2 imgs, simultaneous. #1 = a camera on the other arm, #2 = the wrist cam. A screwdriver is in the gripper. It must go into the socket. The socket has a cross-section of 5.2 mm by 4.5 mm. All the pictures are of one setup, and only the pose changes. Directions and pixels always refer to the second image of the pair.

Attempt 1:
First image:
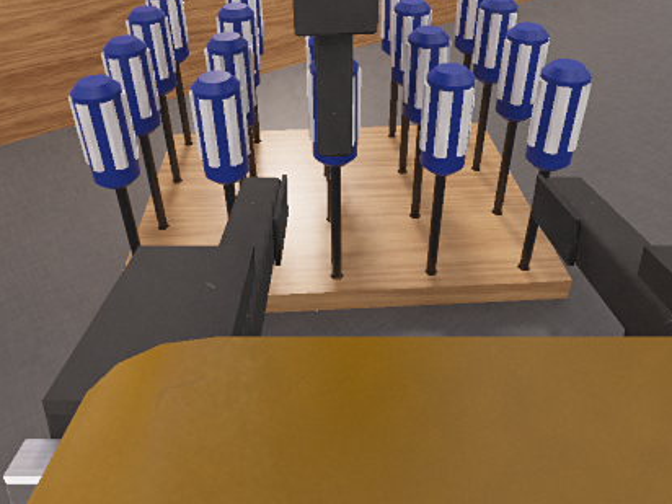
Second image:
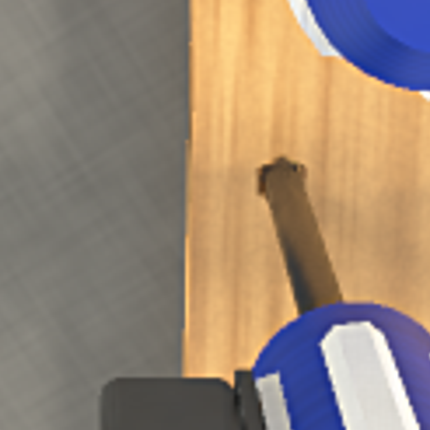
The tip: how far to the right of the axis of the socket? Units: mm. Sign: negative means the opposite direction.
0
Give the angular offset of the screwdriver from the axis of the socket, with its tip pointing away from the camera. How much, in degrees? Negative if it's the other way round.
0.0
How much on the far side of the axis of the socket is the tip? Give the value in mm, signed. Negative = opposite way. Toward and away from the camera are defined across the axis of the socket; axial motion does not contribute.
0
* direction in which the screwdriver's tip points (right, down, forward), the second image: [0.00, -0.37, 0.93]

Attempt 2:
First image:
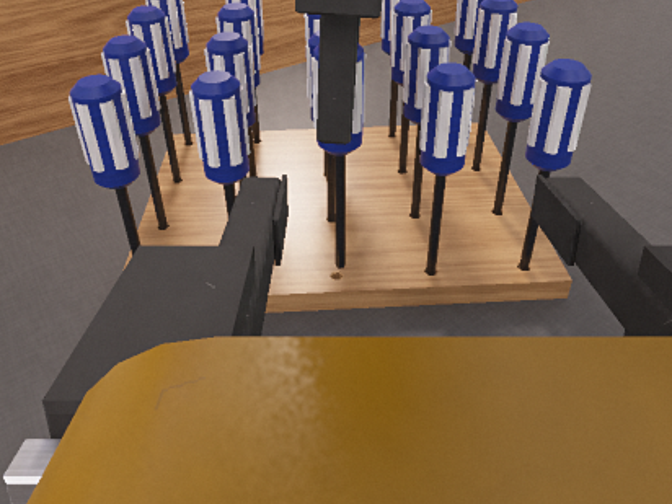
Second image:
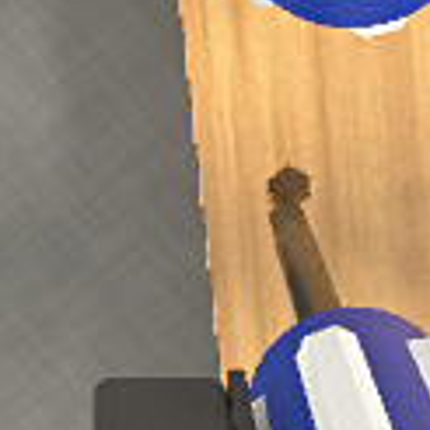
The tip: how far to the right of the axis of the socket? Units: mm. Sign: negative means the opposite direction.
-1
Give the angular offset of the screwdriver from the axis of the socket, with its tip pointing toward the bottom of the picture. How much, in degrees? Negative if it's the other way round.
0.0
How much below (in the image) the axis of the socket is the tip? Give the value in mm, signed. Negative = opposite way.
2
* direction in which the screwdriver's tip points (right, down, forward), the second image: [0.01, -0.32, 0.95]

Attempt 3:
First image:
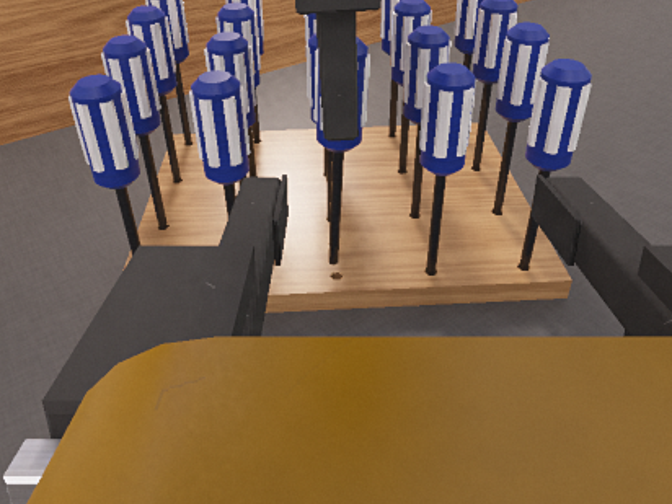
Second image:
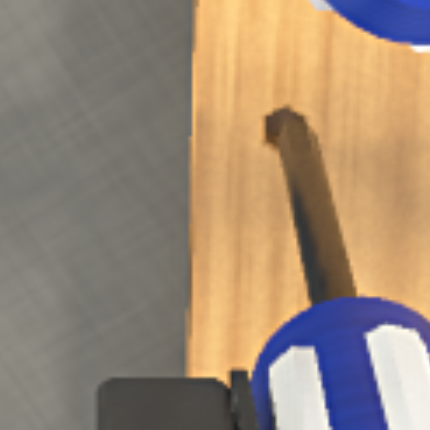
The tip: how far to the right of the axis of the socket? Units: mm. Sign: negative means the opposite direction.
1
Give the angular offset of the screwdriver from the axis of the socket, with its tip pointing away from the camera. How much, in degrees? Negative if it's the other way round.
-2.4
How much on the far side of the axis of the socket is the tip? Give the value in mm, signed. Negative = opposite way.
-1
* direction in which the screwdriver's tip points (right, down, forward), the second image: [0.02, -0.44, 0.90]

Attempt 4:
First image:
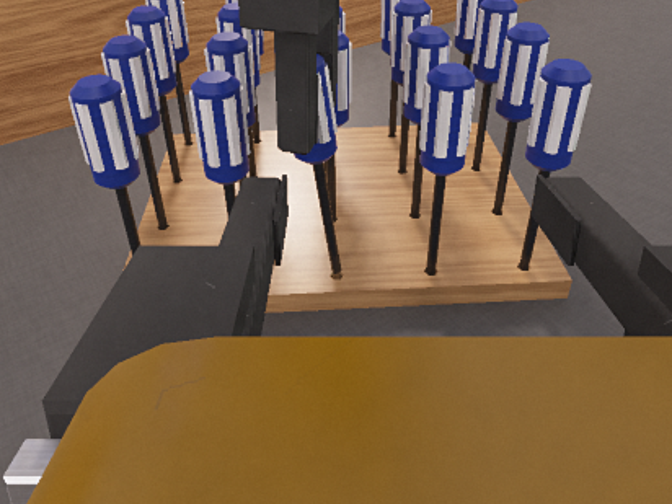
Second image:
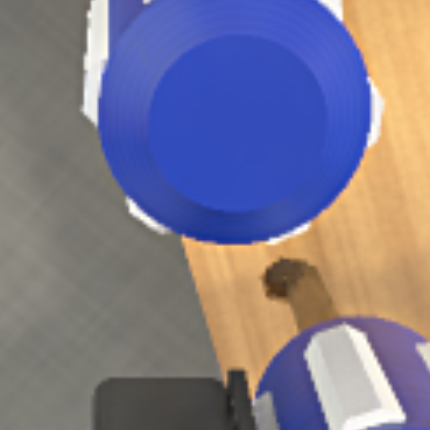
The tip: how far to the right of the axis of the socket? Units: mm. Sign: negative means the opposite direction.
2
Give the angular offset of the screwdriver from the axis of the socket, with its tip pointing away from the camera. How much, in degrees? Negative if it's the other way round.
7.0
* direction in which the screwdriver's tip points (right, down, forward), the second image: [0.03, -0.23, 0.97]

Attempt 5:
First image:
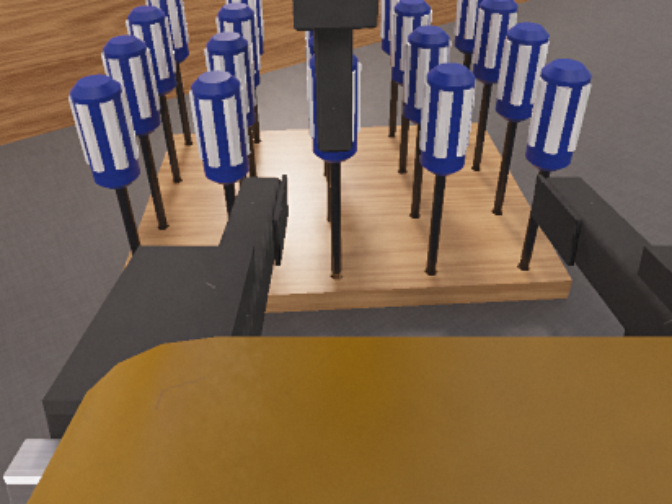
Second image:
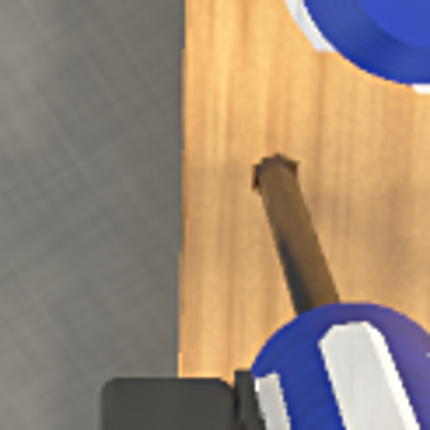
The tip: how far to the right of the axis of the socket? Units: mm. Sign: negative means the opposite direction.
0
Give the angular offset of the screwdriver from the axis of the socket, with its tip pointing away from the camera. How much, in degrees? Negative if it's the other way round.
-0.1
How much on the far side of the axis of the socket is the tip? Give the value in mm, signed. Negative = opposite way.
0
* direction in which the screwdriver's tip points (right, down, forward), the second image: [-0.01, -0.37, 0.93]
